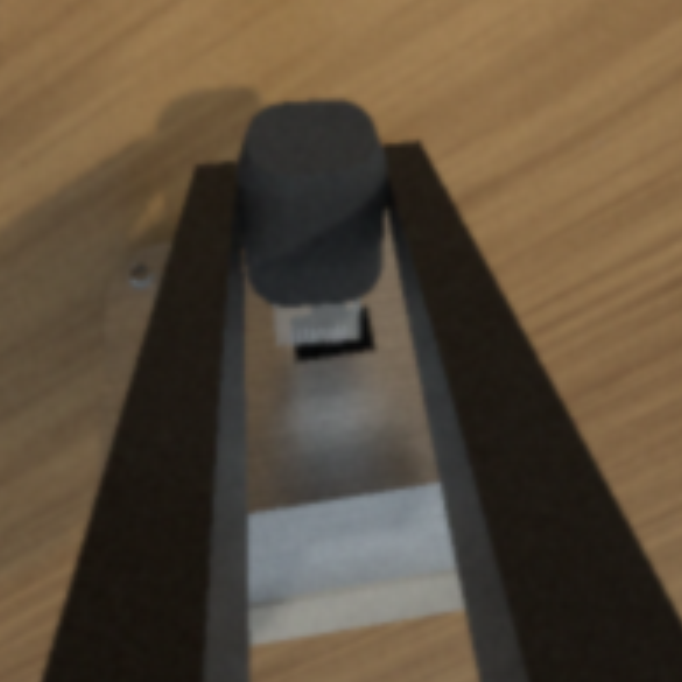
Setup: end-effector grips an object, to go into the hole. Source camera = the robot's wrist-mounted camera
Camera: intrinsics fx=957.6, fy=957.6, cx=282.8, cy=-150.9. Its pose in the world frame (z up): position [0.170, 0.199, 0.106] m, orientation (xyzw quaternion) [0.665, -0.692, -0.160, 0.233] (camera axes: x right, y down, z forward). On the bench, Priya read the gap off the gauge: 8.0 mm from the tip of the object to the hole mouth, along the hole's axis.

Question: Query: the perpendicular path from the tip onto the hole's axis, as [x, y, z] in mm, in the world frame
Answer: [0.2, -2.4, -2.2]
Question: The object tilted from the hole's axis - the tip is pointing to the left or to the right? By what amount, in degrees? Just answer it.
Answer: Left, 2.7°
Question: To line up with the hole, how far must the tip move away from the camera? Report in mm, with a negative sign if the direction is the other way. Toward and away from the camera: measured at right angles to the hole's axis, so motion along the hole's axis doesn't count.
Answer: +2.4
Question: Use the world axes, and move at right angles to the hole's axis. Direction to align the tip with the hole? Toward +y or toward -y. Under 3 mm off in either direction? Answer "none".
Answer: none
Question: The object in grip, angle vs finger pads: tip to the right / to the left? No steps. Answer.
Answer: Left
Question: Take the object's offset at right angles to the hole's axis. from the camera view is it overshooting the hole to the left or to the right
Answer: to the left
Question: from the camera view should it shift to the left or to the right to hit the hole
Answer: to the right
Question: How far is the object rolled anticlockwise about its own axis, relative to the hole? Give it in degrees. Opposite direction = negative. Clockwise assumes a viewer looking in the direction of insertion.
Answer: -2.7
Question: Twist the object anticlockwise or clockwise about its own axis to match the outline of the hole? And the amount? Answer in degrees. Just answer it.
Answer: Anticlockwise, 2.7°
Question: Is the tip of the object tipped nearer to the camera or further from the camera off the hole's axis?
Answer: Further
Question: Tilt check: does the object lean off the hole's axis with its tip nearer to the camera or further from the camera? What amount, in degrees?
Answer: Further, 4.2°
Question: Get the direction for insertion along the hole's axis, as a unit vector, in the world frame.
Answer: [-1.00, -0.08, 0.00]
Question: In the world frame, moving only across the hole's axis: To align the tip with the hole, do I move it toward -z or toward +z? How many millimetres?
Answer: -z, 2.2 mm
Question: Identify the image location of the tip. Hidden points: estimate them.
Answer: [315, 319]
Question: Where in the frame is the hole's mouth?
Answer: [332, 333]
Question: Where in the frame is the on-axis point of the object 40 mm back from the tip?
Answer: [311, 149]
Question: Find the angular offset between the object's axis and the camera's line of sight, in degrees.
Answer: 27.0°
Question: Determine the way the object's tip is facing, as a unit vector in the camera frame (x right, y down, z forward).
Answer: [0.03, 0.80, 0.60]
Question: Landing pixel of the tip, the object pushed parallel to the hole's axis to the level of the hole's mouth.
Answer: [318, 350]
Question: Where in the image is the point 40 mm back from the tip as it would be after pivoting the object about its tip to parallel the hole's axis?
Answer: [293, 130]
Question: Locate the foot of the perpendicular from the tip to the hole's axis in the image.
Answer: [329, 302]
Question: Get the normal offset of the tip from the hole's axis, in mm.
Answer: 3.3 mm
